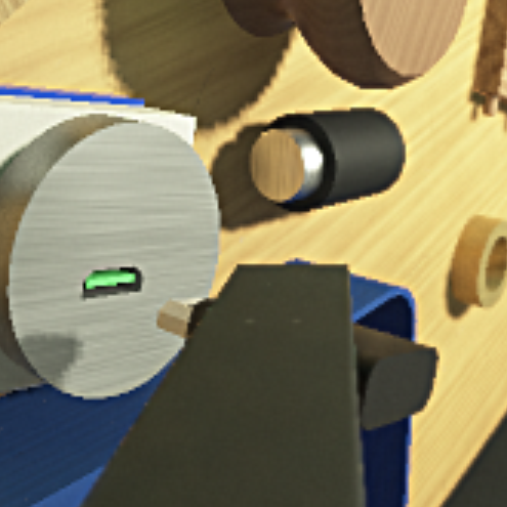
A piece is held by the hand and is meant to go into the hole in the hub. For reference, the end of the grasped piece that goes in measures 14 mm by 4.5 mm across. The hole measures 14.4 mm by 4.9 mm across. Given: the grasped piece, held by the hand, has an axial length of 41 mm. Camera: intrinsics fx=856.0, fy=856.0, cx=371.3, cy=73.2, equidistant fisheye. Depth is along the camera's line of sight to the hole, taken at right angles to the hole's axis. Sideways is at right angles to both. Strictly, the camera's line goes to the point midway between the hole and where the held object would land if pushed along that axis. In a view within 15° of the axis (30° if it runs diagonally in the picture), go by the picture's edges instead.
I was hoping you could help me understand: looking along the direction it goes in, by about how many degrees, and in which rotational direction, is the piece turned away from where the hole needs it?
6° clockwise
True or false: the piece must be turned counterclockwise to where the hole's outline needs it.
True
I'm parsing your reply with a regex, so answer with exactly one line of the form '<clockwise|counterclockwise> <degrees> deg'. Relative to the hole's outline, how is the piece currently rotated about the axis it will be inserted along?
clockwise 6 deg
